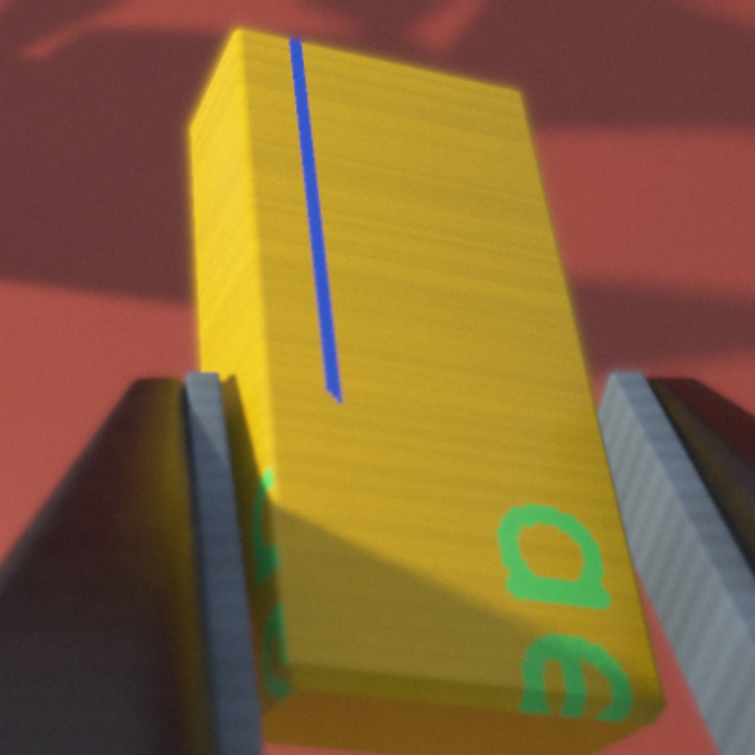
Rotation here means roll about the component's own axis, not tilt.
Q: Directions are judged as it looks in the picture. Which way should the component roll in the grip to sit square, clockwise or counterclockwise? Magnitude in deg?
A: counterclockwise, 15°

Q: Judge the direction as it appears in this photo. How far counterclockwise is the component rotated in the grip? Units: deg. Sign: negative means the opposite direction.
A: -15
